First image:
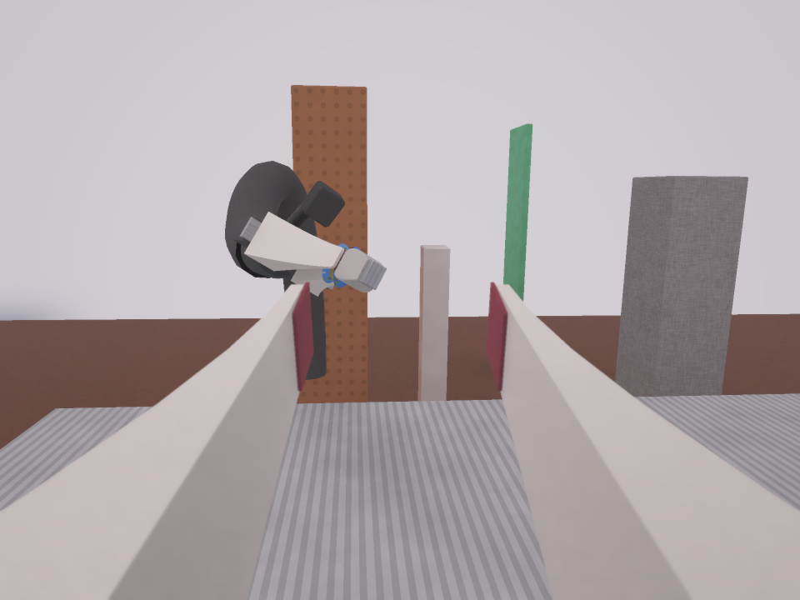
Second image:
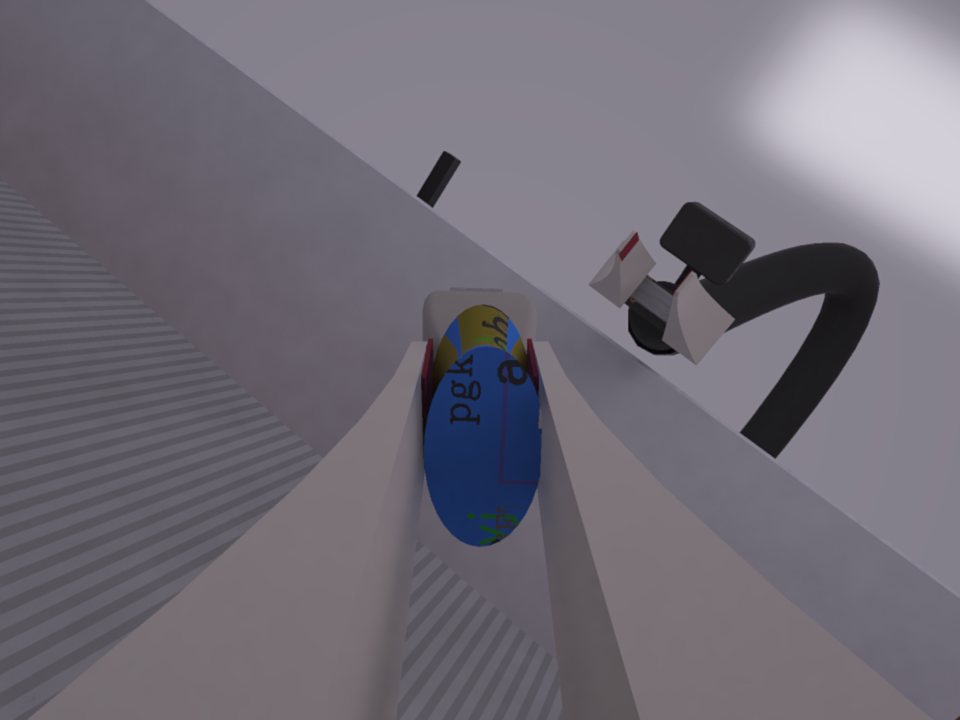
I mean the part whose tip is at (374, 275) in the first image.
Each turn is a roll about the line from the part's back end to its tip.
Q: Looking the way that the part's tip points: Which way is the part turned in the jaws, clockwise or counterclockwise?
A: clockwise
